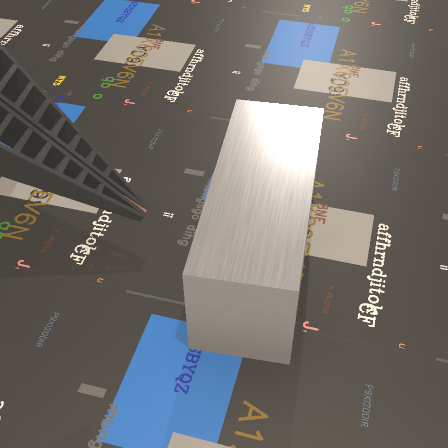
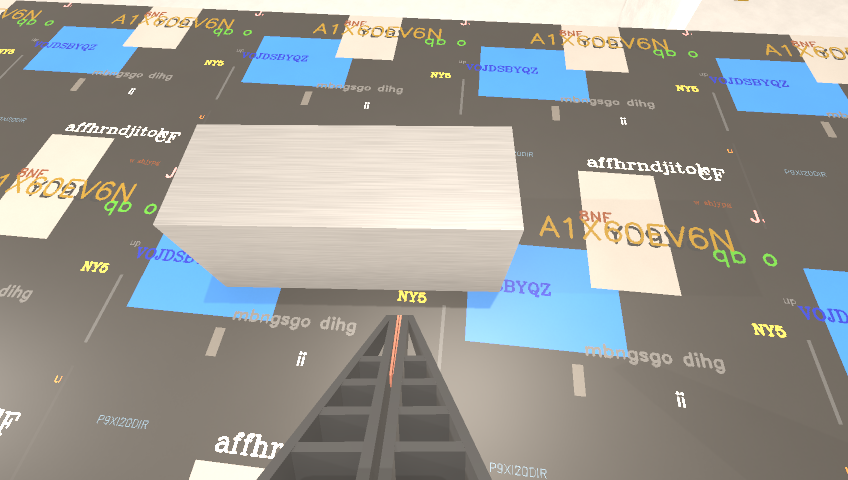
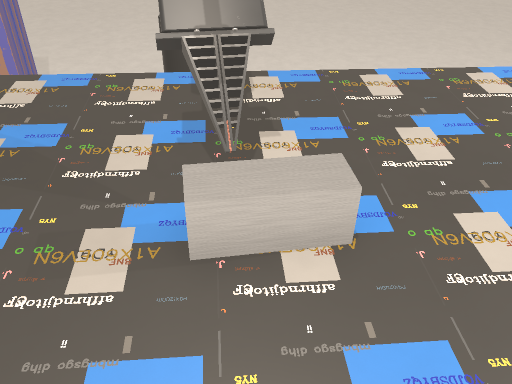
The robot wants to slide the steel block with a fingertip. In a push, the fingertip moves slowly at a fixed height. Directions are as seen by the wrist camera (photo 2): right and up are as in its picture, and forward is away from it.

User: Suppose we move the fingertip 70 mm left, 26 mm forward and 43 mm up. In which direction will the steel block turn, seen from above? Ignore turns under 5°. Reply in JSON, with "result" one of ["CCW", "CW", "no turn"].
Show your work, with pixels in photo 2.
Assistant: The push goes from (399, 320) to (228, 196).
In photo 2, it goes mostly left.
The center of mass is at (357, 213). Projected to the push's height, it's at (349, 187).
The push's line passes below the center of mass.
Pushing left, below the center of mass, turns it clockwise.
Answer: {"result": "CW"}

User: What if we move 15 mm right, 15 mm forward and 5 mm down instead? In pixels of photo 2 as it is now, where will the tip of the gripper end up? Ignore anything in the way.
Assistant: (443, 325)

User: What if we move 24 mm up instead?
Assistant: (399, 246)
